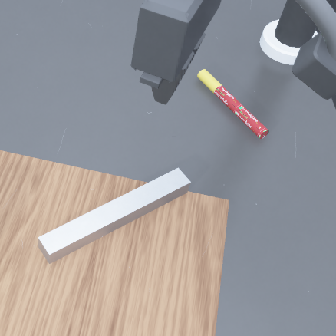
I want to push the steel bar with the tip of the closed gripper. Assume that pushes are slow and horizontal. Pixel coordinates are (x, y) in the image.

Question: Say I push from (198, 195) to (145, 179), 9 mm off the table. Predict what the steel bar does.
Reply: It slides, and turns counterclockwise by about 25° (seen from above).
